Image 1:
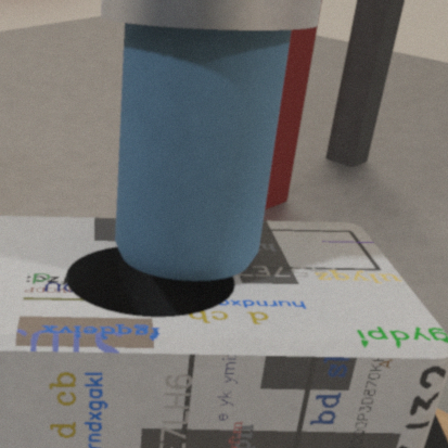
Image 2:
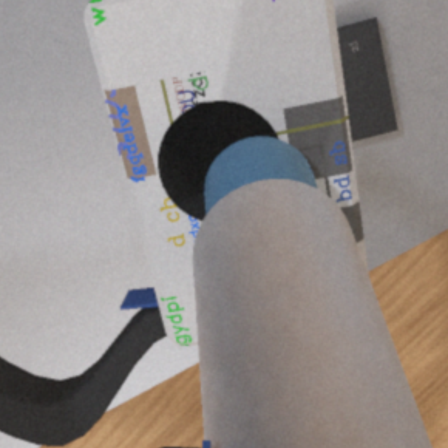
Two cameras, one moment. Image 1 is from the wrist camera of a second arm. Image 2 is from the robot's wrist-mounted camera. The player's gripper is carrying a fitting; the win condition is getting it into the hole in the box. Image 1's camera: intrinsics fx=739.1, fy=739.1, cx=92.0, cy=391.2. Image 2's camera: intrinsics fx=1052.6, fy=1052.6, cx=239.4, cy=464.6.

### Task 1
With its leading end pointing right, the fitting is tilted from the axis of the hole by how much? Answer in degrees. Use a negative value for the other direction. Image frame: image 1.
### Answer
0
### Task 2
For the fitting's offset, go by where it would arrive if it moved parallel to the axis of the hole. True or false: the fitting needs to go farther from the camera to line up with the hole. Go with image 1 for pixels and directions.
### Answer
False
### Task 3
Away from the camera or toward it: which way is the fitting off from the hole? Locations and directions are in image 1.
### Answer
away
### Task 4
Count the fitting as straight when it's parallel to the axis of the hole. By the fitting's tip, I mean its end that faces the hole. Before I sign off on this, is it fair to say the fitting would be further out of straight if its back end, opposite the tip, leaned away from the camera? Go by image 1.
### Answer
Yes
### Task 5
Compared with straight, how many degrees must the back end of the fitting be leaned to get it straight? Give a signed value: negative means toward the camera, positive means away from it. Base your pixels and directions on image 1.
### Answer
-3°
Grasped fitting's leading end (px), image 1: (185, 256)
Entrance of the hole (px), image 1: (149, 277)
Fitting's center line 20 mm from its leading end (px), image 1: (203, 62)
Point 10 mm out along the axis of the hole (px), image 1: (155, 185)
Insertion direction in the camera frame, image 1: [-0.02, 0.83, 0.55]
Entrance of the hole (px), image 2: (220, 164)
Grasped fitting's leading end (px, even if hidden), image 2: (258, 187)
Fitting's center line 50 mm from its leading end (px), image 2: (296, 363)
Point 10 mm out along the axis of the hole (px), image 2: (221, 190)
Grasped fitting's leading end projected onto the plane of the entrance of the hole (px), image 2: (258, 185)
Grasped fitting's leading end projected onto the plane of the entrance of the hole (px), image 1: (184, 260)
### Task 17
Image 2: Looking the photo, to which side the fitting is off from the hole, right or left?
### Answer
Right
